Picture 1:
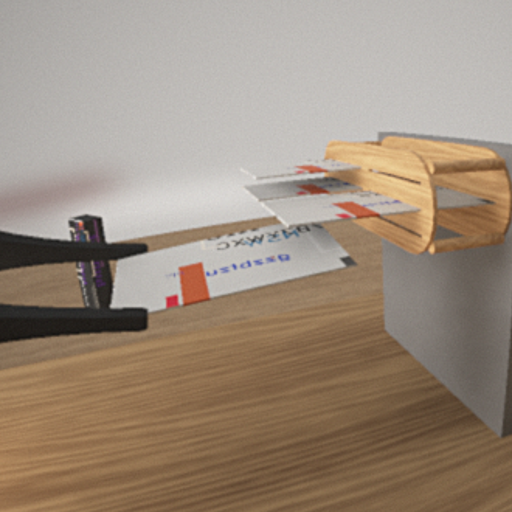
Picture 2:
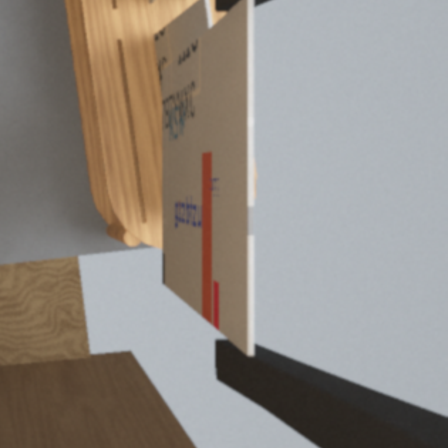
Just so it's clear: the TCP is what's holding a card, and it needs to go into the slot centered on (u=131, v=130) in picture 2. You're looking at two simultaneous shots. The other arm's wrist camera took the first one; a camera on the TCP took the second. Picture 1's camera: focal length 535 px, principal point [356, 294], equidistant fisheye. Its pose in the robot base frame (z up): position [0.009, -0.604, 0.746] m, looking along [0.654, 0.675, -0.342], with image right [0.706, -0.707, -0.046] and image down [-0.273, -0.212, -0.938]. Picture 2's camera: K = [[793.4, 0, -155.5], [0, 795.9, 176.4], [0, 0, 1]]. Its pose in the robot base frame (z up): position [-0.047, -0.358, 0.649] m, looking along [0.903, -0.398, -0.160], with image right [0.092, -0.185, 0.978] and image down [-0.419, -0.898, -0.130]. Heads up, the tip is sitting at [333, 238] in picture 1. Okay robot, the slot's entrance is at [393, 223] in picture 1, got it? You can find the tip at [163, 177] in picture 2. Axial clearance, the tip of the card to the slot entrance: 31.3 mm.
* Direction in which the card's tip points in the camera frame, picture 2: [0.24, 0.00, 0.97]

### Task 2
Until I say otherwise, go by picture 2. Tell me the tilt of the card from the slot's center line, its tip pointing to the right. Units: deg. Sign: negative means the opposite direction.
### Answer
5

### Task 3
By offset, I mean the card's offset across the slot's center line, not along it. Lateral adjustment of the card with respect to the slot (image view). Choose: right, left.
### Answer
Left

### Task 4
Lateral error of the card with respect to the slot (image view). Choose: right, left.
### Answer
Right
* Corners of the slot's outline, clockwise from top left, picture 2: [117, 42], [122, 42], [146, 219], [141, 220]
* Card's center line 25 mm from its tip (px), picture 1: [271, 252]
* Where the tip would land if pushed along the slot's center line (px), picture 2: [138, 177]

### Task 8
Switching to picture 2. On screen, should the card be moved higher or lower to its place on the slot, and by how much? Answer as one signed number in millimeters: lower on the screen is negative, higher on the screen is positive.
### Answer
+13.6 mm

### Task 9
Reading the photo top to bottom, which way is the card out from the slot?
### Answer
Toward the bottom
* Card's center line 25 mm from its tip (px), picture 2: [180, 176]
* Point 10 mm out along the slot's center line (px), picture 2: [138, 128]
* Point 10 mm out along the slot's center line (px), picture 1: [371, 226]
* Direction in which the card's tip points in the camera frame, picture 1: [0.94, -0.23, 0.27]

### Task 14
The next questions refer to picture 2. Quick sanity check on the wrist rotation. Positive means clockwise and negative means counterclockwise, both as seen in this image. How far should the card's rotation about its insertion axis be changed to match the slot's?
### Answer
-7°

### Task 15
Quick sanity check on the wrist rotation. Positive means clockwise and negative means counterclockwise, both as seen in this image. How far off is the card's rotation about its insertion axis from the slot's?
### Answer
7°
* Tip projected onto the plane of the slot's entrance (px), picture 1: [407, 229]
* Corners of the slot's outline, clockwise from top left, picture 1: [371, 211], [420, 234], [420, 238], [371, 214]
